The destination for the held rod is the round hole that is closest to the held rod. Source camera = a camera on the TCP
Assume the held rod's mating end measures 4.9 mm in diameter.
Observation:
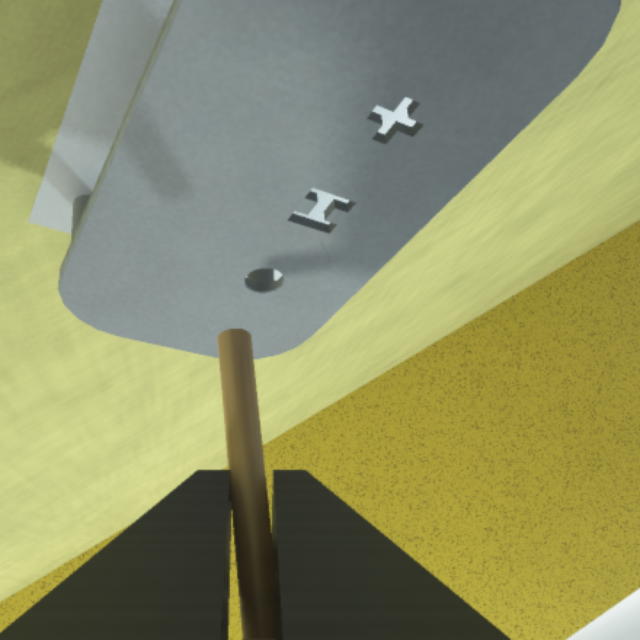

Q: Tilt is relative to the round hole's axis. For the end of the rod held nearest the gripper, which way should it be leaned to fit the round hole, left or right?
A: left
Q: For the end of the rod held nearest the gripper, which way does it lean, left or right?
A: right
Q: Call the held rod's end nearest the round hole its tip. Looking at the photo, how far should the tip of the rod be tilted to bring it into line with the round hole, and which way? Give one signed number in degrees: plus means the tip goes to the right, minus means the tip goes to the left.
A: 3.0°
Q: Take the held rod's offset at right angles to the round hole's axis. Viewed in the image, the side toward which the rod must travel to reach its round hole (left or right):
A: Right
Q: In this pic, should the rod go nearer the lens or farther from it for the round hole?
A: Farther
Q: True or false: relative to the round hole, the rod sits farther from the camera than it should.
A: False
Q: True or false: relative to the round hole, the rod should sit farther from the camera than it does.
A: True
